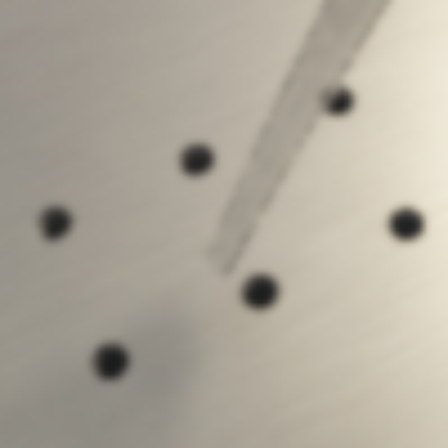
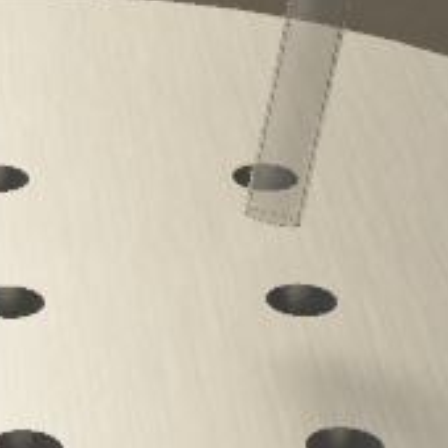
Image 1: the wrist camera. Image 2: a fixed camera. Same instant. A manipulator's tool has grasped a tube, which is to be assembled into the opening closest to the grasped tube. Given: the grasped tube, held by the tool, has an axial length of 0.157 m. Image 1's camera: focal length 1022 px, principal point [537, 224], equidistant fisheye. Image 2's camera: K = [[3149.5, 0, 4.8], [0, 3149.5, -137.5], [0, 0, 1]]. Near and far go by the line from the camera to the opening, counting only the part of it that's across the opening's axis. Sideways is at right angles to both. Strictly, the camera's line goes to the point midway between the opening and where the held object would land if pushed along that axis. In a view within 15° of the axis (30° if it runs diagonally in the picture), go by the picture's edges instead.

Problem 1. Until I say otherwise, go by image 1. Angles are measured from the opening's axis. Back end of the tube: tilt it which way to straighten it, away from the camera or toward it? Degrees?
Away from the camera, 9°

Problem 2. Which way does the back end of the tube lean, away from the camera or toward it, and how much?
Toward the camera, 9 degrees.

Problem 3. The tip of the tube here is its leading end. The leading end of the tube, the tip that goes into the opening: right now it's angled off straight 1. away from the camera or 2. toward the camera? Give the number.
1

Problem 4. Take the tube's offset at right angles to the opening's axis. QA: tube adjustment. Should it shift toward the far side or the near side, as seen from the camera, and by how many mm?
Near side, 3.8 mm

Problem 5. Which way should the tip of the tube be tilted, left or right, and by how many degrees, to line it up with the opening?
Right, 14 degrees

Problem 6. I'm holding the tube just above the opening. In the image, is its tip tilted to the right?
No

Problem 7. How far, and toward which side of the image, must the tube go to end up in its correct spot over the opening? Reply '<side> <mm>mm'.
right 6.3mm
